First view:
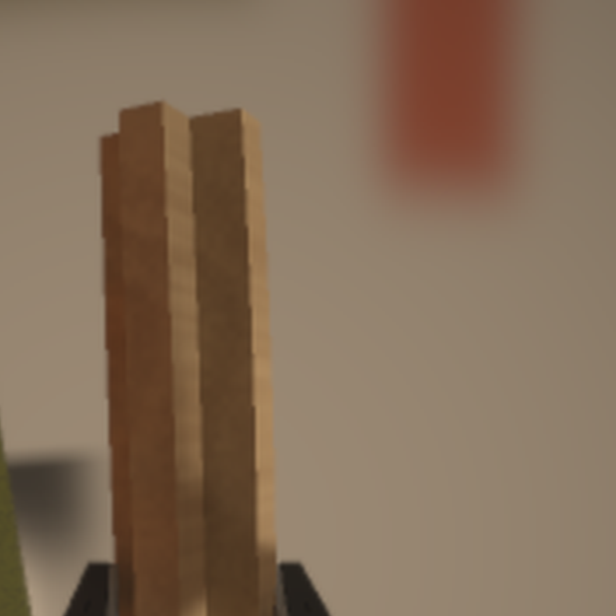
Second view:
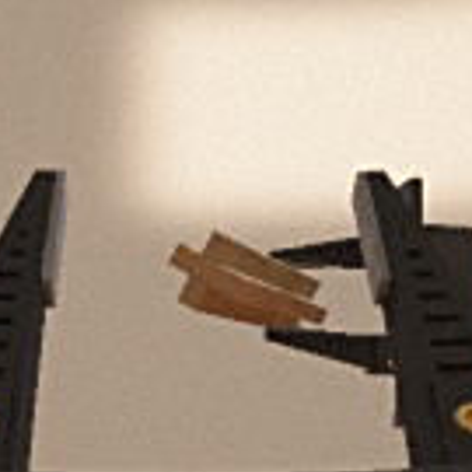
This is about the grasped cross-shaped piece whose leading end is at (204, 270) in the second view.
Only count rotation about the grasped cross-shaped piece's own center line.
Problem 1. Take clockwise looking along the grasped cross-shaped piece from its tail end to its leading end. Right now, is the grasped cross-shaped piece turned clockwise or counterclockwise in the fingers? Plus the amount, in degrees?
29° counterclockwise

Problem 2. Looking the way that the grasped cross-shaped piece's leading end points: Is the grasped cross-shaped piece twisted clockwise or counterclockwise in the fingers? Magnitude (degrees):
29° counterclockwise
